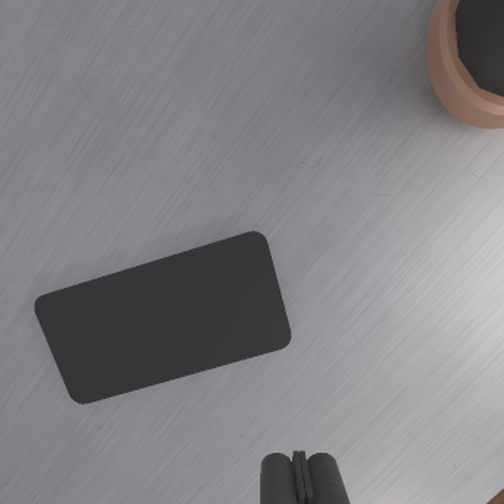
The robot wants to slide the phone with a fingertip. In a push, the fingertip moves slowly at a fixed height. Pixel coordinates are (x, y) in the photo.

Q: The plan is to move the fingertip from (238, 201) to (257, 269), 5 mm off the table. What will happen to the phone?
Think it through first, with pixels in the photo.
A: In the photo, it goes mostly down.
The center of mass is at (165, 322).
The push's line passes right of the center of mass.
Pushing down, right of the center of mass, turns it clockwise.
Answer: It slides, and turns clockwise by about 15° (seen from above).
